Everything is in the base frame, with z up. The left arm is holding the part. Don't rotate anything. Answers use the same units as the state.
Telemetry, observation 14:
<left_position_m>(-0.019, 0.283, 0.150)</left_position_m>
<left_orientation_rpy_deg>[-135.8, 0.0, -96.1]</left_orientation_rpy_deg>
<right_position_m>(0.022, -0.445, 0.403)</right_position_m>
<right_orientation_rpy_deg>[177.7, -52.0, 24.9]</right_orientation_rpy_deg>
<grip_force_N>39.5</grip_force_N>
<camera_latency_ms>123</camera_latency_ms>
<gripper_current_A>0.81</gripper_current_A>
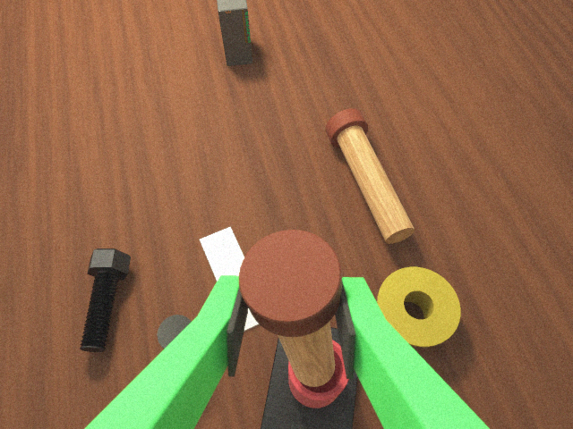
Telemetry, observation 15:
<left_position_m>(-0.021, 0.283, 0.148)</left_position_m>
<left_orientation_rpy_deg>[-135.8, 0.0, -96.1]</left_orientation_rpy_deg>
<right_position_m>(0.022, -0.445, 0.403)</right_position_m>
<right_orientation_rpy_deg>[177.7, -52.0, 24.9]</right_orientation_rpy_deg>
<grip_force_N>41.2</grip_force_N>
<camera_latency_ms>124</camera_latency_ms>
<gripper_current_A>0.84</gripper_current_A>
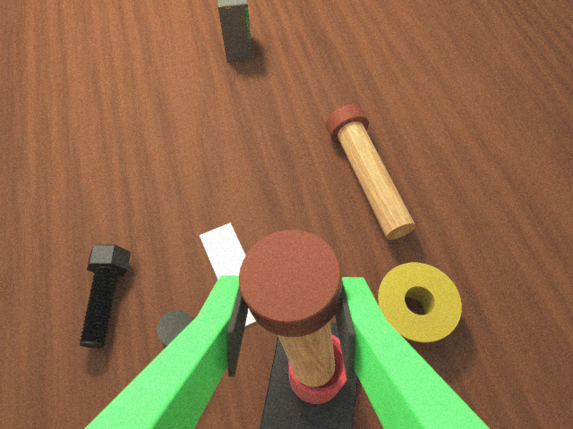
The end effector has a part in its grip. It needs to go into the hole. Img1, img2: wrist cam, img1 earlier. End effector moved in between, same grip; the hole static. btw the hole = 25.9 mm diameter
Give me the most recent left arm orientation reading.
[-135.8, 0.0, -96.1]
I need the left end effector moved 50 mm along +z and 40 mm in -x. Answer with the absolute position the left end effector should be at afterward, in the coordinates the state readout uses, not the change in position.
(-0.061, 0.283, 0.198)
